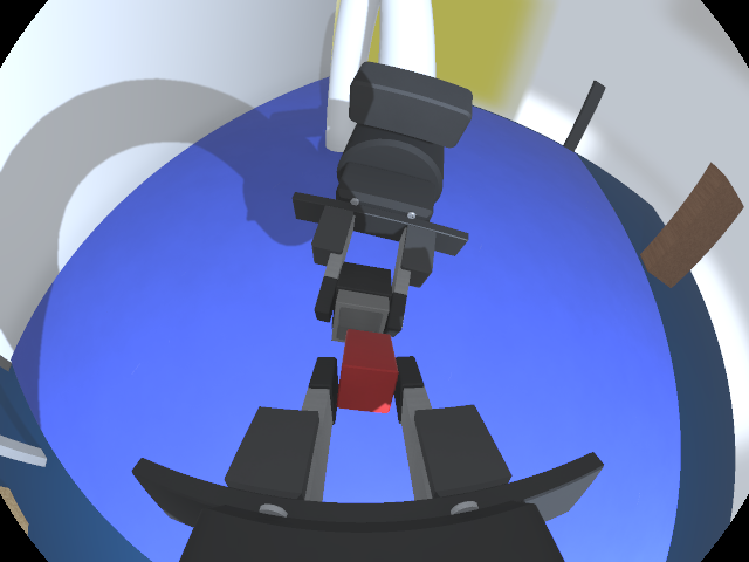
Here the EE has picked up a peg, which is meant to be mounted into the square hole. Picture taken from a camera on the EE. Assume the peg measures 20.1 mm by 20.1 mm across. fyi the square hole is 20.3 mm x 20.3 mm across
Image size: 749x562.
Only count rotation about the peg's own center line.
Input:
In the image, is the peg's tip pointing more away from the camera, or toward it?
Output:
Away
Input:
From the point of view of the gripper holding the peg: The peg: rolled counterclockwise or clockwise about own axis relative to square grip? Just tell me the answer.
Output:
Clockwise
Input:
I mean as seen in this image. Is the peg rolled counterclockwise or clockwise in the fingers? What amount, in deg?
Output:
Clockwise, 9°
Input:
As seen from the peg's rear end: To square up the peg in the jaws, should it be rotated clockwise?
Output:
No
